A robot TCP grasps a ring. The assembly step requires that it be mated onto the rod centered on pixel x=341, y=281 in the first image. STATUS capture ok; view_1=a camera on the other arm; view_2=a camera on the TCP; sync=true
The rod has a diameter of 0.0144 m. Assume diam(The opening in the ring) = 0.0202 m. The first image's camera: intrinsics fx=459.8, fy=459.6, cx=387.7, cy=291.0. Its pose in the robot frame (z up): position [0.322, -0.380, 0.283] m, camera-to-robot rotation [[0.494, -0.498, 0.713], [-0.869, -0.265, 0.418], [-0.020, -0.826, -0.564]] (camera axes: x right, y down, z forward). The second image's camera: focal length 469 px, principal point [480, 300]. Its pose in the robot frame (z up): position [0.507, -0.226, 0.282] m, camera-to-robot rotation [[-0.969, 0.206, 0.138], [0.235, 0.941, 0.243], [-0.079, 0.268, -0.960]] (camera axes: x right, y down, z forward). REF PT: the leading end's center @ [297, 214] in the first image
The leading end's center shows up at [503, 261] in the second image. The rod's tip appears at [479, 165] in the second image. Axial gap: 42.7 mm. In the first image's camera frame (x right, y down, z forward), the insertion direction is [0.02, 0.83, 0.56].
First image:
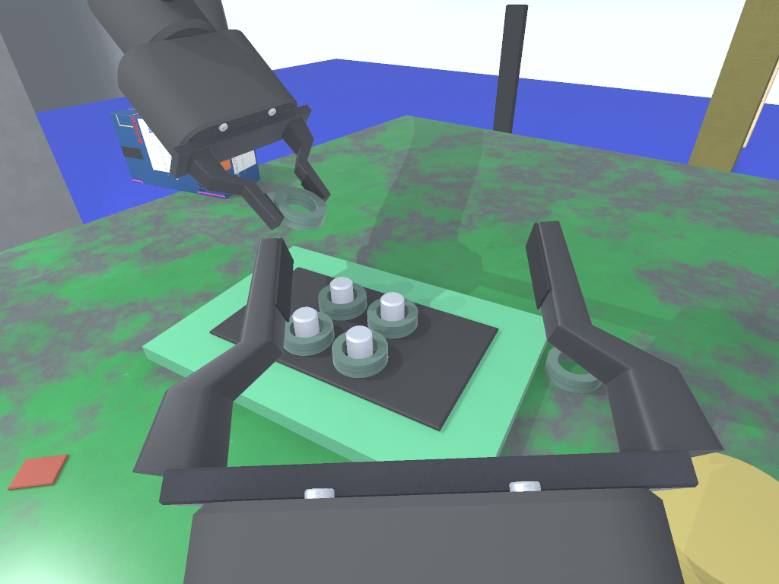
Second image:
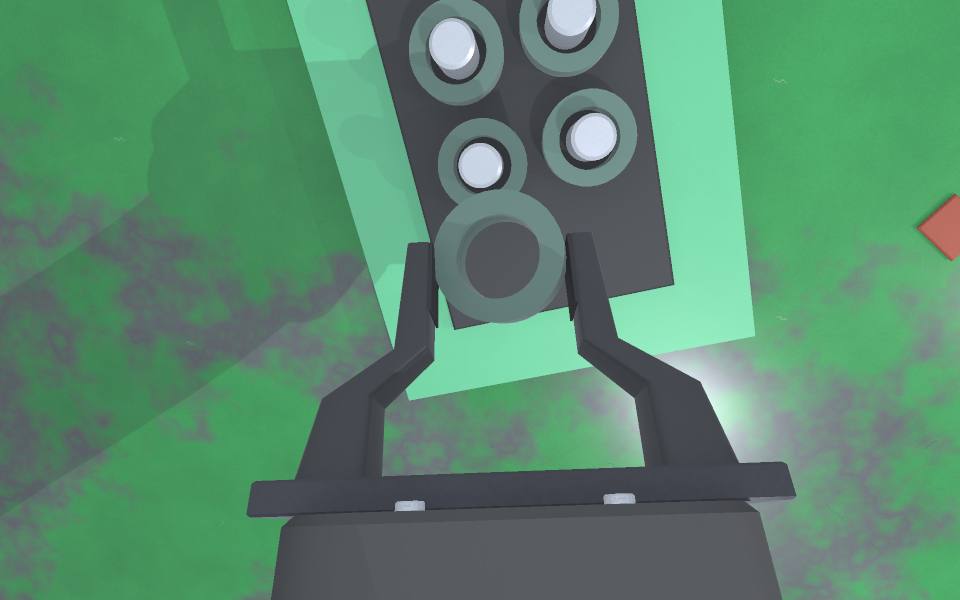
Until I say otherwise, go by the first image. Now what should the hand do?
Tilt the ring's rear end 19.7 degrees left and 10.2 degrees farther from the camera, pivoting on its leading end. Move the ring 21.5 mm right and 13.1 mm closer to the camera. Then push it straight on.
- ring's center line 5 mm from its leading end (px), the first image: [299, 207]
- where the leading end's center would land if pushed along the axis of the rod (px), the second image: [507, 237]
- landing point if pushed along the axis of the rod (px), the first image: [306, 274]
